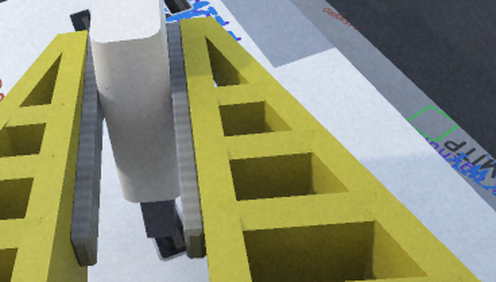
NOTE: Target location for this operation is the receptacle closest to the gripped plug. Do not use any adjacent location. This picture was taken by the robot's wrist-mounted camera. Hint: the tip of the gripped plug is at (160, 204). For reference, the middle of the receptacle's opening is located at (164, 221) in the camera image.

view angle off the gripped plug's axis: 37°

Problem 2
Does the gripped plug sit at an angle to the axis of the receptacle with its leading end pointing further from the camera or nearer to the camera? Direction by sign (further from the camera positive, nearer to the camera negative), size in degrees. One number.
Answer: -1
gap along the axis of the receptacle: 4 mm
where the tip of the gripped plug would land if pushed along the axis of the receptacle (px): (164, 221)

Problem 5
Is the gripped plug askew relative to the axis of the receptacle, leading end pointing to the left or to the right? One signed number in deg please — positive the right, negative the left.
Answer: -2

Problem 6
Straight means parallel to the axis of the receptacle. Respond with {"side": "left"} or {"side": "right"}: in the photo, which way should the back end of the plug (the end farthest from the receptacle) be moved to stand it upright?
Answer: {"side": "left"}
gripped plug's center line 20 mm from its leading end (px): (144, 110)

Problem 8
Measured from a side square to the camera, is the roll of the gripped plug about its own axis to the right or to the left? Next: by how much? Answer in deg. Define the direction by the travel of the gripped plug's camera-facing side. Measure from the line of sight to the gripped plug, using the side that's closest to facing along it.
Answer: 6° left
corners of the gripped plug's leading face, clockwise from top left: (145, 174), (173, 172), (178, 237), (147, 239)

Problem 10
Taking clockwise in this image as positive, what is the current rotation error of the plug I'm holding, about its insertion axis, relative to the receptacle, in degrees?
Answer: +16°

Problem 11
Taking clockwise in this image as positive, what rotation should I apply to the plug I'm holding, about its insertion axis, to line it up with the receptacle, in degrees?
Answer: -16°
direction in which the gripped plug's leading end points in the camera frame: [0.15, 0.77, 0.62]
